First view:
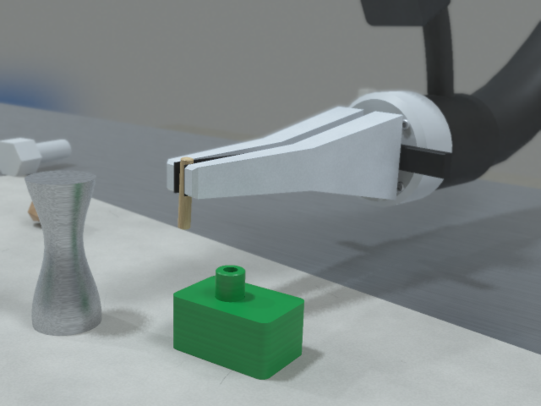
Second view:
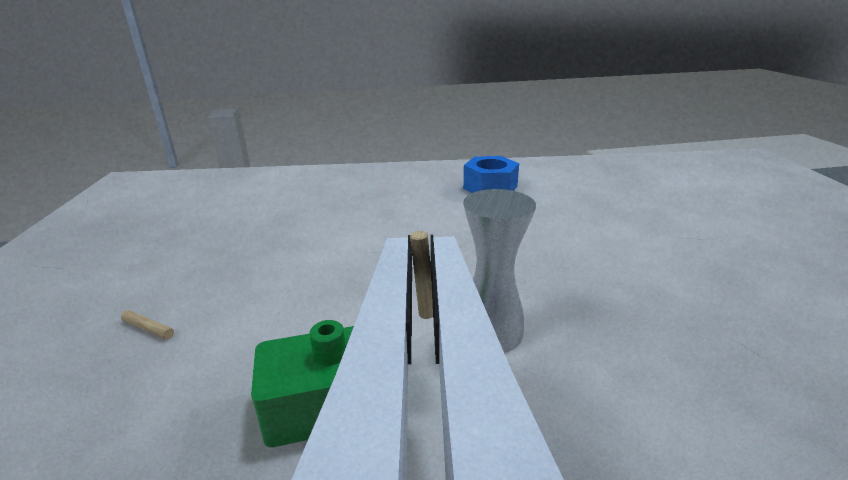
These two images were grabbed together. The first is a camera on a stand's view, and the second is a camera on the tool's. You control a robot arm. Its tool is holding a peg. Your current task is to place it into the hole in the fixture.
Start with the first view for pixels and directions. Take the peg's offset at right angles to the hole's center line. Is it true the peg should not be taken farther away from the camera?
Yes
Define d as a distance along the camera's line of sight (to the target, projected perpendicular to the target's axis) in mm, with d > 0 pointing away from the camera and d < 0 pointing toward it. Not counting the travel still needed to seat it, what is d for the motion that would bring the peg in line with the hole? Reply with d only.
-26
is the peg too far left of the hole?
yes
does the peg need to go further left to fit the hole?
no
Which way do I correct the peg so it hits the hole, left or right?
right
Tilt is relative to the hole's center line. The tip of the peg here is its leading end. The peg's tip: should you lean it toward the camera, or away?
toward
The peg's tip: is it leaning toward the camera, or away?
away
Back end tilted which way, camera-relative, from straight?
Toward the camera.
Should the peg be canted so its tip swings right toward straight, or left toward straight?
Right
